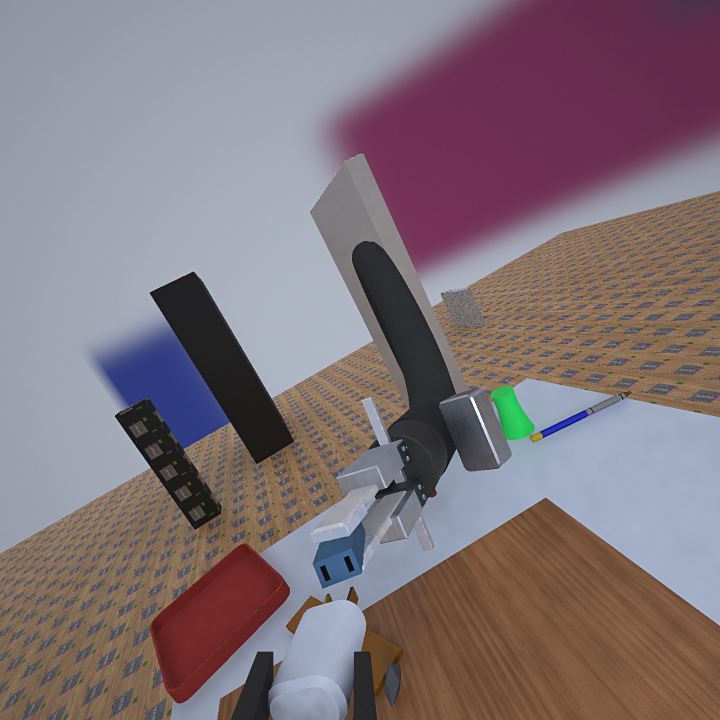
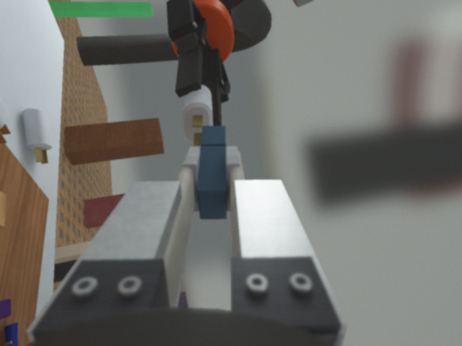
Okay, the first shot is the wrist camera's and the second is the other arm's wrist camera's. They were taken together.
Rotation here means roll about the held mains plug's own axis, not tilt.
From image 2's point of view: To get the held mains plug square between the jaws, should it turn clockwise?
No
